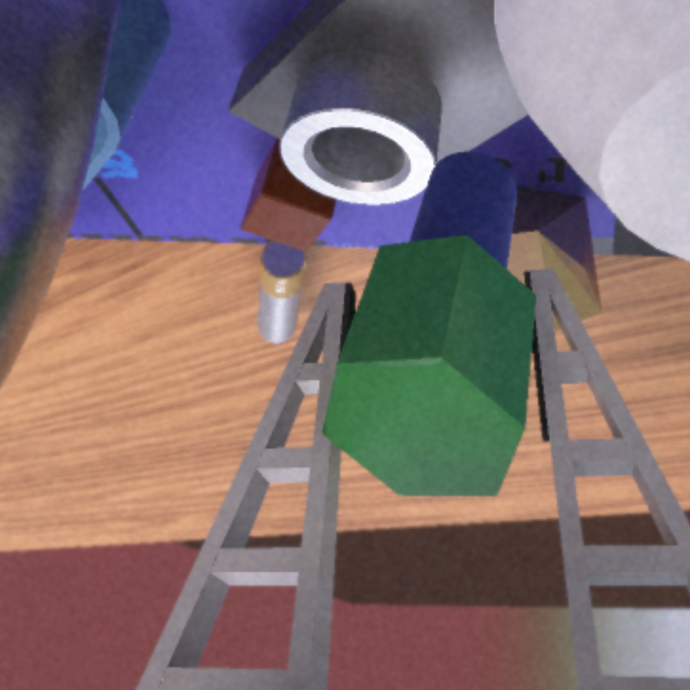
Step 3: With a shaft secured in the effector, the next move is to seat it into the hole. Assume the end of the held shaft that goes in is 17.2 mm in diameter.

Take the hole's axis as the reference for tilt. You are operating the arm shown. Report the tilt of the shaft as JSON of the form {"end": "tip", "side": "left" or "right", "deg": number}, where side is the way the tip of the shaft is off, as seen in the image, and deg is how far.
{"end": "tip", "side": "right", "deg": 7}
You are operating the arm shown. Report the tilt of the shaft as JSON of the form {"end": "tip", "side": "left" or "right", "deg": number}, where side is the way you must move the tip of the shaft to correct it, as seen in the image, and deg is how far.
{"end": "tip", "side": "left", "deg": 7}
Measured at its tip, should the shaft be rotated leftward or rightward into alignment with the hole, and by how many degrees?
Leftward, 7°
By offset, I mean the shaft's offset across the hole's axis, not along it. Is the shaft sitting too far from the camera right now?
No
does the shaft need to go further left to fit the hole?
yes
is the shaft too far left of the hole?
no
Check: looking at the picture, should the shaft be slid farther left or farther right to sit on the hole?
Farther left
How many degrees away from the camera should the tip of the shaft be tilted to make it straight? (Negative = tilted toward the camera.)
-18°
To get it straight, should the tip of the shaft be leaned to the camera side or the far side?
Lean it 18° to the camera side.
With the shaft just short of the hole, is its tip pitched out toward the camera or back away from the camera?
Back away from the camera
